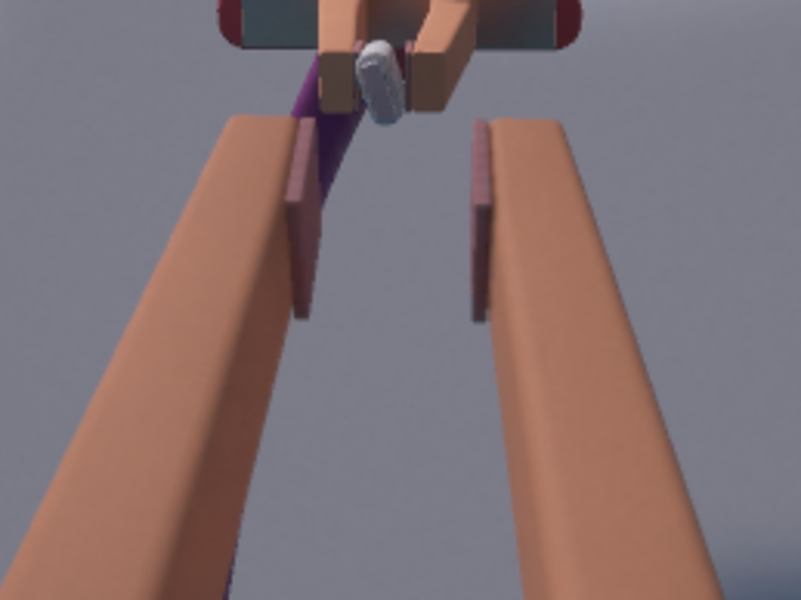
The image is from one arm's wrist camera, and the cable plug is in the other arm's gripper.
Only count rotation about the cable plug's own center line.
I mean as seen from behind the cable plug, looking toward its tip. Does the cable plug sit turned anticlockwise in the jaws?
no
